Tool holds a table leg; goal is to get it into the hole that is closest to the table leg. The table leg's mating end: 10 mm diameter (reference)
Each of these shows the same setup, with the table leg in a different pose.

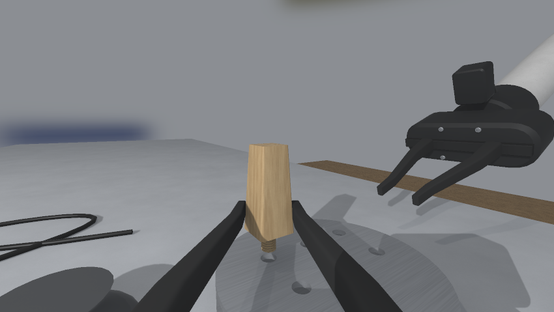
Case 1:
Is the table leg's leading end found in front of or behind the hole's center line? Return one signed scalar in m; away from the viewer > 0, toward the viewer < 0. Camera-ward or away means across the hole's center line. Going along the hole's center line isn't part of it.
0.000
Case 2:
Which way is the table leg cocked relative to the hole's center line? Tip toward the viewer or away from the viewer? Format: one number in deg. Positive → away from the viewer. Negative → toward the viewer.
0
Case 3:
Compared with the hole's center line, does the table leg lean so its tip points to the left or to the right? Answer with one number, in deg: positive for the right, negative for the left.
0
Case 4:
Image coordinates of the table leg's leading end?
(268, 248)
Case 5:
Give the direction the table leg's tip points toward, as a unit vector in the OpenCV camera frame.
[0.00, 0.99, 0.16]

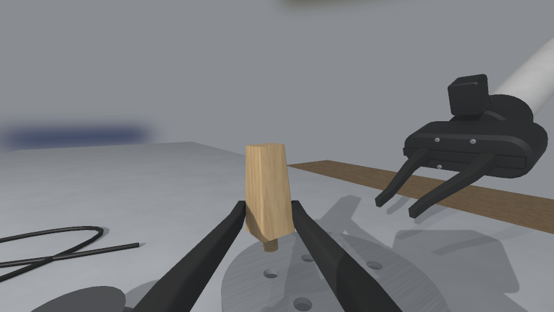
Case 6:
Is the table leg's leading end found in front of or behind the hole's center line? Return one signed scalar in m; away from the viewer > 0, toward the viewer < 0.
-0.005
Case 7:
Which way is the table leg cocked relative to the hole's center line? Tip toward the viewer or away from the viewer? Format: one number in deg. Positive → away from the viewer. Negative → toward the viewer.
0
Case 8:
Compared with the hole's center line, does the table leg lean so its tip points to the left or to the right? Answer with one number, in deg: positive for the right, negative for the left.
2
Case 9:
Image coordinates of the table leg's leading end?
(270, 248)
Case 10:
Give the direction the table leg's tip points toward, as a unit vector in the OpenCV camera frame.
[0.05, 0.99, 0.16]

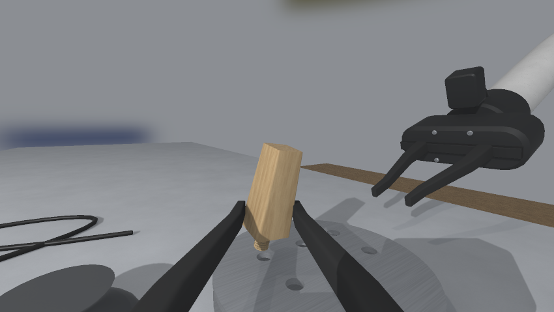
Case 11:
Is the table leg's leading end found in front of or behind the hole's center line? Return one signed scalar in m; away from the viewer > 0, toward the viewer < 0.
-0.003
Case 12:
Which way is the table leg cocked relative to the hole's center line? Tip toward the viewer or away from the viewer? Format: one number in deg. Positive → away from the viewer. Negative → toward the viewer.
6
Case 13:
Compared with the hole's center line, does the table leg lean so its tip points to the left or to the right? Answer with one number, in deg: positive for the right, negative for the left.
-12
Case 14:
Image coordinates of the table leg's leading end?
(260, 246)
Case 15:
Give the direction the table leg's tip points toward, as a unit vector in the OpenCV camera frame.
[-0.20, 0.95, 0.23]

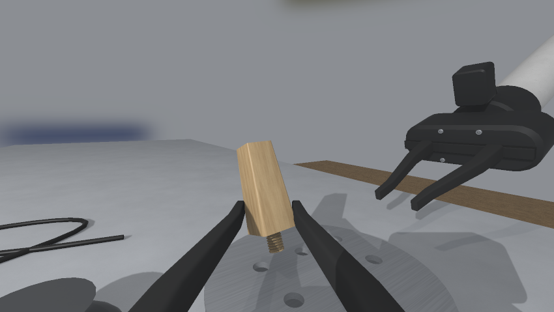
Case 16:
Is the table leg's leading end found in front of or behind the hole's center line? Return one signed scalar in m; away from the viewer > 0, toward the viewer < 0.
0.000
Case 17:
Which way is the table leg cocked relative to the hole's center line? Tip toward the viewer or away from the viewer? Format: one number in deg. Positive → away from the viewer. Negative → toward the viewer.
-15
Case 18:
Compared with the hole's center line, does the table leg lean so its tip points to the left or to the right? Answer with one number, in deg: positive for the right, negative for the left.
13
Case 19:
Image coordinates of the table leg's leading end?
(276, 250)
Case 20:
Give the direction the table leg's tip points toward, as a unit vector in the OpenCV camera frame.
[0.22, 0.97, -0.10]
